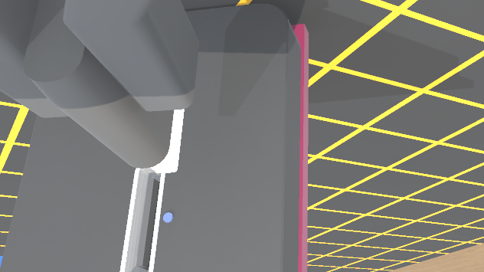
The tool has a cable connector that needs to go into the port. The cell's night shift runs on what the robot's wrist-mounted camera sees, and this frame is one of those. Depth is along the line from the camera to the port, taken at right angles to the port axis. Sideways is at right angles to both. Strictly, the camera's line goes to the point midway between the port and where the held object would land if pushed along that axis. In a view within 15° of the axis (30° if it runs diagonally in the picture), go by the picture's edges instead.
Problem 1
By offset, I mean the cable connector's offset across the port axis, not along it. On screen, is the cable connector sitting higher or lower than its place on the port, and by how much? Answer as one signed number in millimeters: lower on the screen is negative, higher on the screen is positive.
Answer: +18.9 mm
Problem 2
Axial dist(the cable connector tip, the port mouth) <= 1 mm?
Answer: No
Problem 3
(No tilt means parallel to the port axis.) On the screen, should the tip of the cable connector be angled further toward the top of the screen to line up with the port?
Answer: Yes
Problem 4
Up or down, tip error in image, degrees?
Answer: Down 3°
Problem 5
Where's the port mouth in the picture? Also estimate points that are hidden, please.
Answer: [143, 219]
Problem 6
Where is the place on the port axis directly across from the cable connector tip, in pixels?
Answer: [124, 209]
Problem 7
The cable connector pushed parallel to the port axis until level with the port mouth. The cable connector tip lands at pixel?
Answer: [188, 135]
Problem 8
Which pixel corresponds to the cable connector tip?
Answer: [172, 121]
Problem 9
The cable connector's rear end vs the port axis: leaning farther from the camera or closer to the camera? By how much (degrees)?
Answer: Closer, 4°
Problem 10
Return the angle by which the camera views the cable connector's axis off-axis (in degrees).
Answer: 30°
